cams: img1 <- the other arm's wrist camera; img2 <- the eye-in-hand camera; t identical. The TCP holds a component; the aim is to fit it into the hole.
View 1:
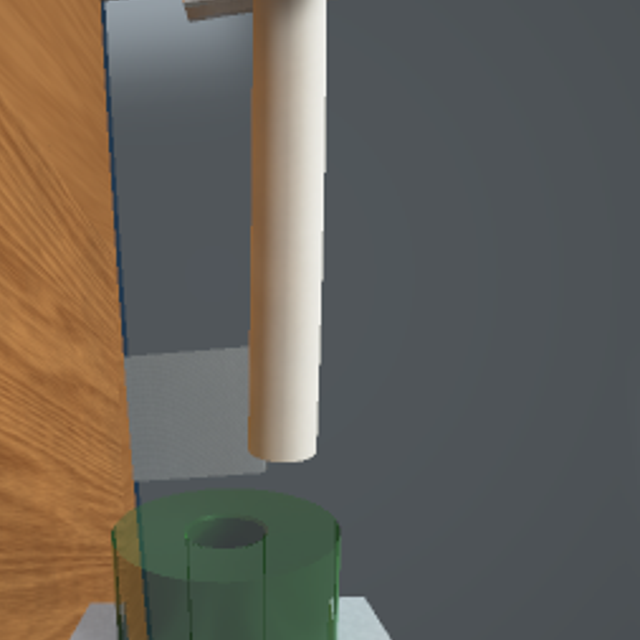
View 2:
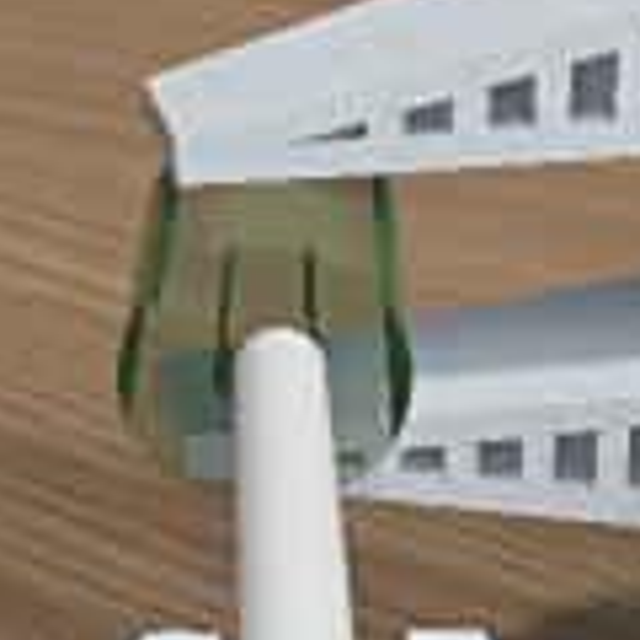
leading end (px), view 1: [282, 449]
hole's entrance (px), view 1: [225, 530]
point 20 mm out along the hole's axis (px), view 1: [220, 326]
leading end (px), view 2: [279, 370]
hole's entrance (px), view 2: [264, 381]
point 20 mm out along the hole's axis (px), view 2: [259, 524]
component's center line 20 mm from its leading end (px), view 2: [287, 514]
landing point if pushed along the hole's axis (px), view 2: [280, 316]
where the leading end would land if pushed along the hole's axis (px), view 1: [282, 534]
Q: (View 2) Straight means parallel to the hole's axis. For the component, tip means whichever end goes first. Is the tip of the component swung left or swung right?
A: It's swung left.
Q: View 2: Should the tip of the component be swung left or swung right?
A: It should be swung right.
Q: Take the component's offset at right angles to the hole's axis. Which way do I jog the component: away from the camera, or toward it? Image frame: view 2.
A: away
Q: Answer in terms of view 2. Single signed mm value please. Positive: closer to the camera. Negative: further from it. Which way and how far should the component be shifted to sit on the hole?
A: -5.4
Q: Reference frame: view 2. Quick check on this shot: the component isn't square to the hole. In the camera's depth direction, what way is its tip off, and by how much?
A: Away from the camera, 1.8°
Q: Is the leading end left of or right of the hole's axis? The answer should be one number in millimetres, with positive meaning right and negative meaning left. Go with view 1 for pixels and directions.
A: 5.4
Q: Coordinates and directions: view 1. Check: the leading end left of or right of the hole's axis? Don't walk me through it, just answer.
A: right
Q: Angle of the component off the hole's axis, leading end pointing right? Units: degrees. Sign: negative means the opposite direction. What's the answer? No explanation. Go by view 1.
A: -1.8
